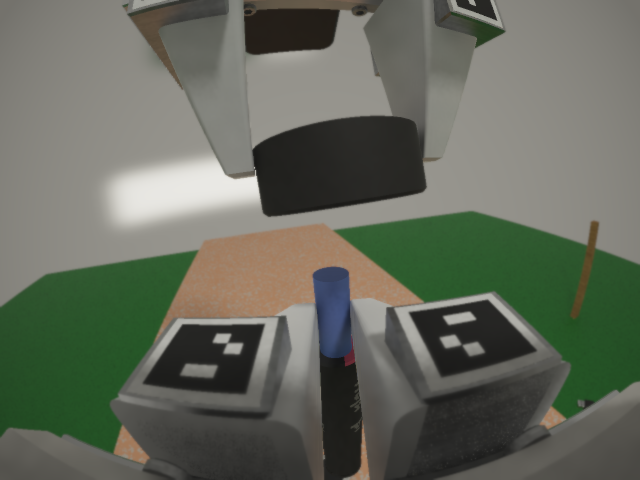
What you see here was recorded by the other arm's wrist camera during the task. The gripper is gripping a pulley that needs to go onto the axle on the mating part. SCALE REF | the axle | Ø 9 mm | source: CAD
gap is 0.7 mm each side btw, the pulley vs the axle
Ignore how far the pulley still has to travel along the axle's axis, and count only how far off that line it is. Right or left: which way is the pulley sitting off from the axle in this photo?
right
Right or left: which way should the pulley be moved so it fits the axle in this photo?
left
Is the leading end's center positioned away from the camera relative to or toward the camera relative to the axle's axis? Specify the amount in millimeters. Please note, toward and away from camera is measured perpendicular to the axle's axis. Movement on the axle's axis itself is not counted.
Toward, 1.3 mm
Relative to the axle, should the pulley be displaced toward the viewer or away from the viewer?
Away from the viewer
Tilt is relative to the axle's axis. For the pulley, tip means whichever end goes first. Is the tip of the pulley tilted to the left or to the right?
The tip is tilted to the right.
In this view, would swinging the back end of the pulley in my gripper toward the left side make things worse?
Yes
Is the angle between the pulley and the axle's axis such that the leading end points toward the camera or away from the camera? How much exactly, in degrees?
Toward, 8°
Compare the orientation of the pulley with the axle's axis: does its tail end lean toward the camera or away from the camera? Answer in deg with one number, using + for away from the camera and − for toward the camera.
8
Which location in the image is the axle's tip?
[330, 273]
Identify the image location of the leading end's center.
[345, 202]
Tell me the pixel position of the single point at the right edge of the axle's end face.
[349, 272]
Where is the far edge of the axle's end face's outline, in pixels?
[330, 266]
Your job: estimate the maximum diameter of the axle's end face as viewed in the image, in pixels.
37 px
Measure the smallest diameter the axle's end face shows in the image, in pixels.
15 px
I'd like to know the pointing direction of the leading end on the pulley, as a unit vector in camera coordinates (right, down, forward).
[0.17, 0.97, 0.16]
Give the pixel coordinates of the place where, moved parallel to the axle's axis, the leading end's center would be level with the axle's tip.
[349, 275]
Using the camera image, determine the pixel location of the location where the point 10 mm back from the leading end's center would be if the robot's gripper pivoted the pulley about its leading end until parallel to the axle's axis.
[342, 157]
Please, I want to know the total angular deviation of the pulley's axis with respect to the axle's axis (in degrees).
10°
